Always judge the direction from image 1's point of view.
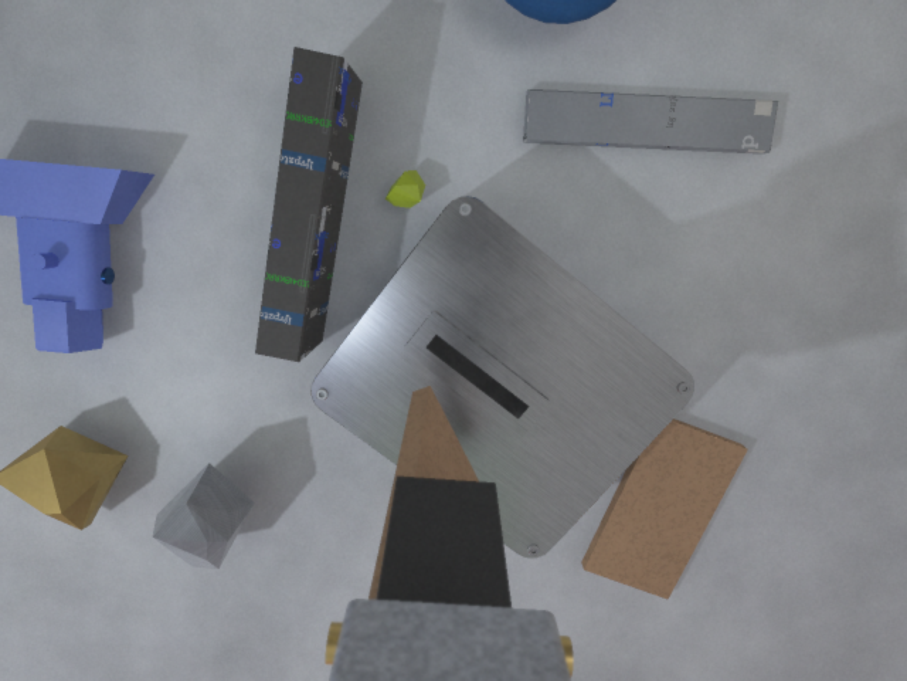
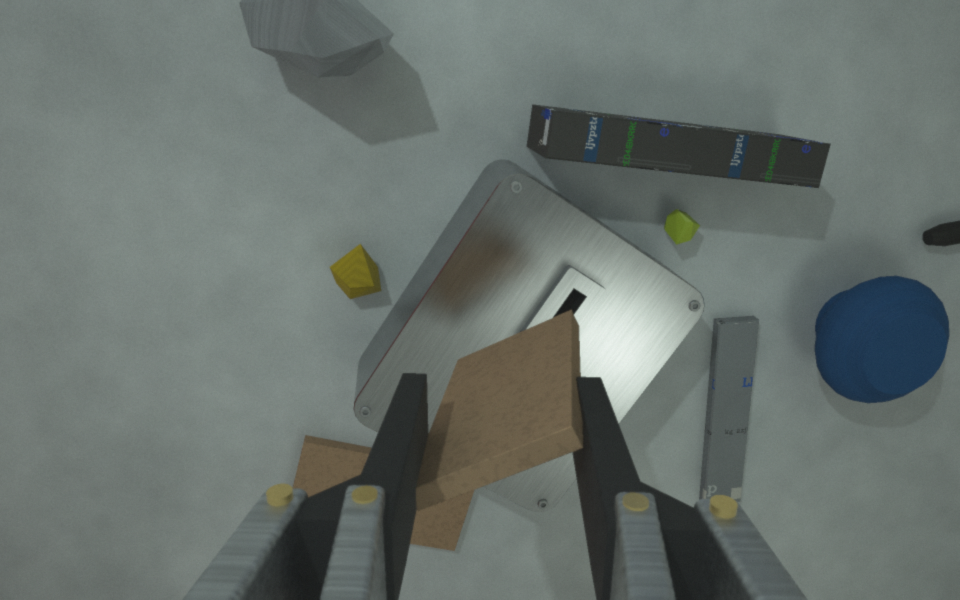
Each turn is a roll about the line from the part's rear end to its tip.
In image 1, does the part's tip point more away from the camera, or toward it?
away

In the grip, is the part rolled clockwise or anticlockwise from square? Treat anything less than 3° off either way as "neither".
anticlockwise

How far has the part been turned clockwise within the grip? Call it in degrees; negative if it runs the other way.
-28
